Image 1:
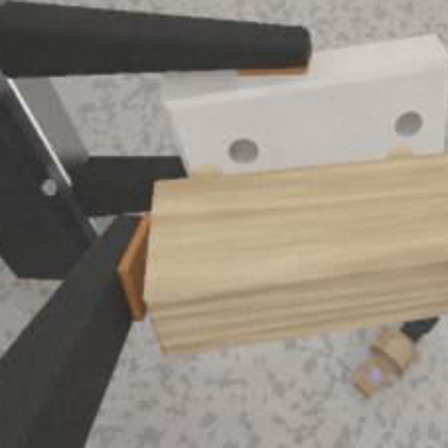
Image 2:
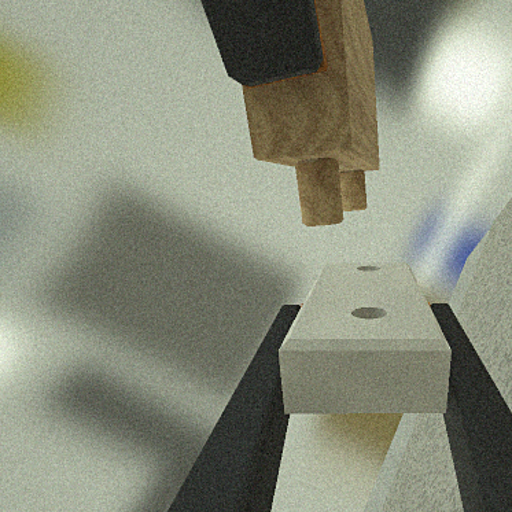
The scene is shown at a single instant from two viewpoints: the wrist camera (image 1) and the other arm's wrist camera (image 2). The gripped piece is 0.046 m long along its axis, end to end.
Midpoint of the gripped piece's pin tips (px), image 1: (306, 167)
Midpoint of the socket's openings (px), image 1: (327, 138)
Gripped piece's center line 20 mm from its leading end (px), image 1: (320, 217)
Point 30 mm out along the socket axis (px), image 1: (346, 207)
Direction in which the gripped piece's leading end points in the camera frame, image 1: [-0.21, -0.66, 0.72]
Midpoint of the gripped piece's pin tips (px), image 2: (342, 215)
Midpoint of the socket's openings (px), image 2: (368, 286)
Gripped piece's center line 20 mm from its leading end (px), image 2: (334, 126)
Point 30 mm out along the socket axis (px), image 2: (368, 175)
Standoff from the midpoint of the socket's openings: 21 mm
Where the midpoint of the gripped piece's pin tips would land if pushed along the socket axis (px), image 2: (344, 293)
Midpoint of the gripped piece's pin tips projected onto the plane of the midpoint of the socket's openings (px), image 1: (296, 122)

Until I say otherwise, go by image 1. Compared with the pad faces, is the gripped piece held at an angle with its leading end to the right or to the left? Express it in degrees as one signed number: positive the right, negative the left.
-10

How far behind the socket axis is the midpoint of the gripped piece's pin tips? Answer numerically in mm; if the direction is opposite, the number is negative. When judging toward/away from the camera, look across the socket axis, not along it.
-7

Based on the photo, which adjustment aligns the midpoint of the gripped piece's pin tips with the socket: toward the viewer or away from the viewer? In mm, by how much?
7 mm away

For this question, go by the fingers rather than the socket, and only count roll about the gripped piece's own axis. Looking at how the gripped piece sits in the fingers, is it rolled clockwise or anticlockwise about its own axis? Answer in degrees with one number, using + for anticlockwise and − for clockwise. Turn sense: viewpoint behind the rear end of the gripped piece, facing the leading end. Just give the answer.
0

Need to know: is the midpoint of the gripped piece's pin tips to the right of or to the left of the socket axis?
Left

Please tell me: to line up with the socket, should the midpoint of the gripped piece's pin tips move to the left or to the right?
Right

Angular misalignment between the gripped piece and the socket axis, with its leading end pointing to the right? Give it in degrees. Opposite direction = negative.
-2

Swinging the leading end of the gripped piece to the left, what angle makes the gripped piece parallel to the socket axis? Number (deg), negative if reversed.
-2

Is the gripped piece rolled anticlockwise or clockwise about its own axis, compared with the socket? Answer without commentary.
Clockwise

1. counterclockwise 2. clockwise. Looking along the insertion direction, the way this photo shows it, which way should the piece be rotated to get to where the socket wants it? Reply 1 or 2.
1

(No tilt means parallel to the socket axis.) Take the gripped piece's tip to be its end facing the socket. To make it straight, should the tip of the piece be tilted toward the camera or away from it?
The tip should be tilted 4° toward the camera.

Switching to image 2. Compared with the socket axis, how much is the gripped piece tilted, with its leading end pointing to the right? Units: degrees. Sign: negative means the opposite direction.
4

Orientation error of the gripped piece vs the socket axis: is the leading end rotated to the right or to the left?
Right

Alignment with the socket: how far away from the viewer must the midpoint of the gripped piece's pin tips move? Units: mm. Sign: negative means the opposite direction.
8

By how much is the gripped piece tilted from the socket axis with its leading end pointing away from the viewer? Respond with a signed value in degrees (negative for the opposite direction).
-1
